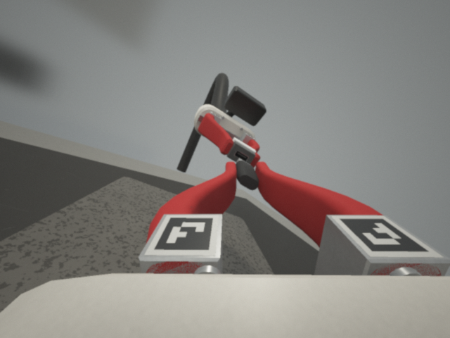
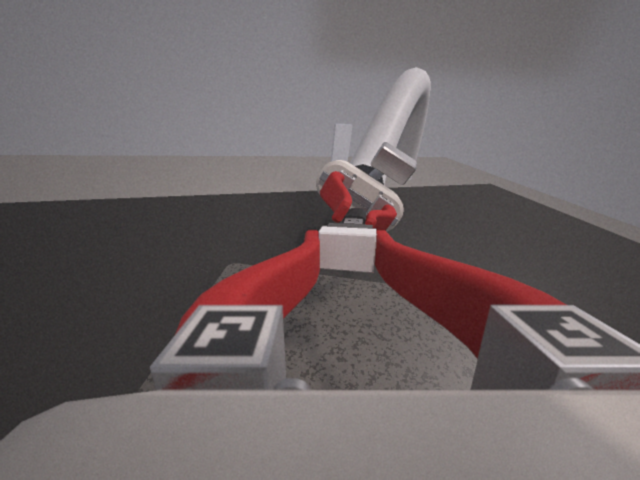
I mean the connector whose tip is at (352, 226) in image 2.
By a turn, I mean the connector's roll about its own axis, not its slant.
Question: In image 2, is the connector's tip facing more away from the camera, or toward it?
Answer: toward

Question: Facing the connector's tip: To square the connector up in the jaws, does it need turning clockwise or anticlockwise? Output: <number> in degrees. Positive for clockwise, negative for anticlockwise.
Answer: 31
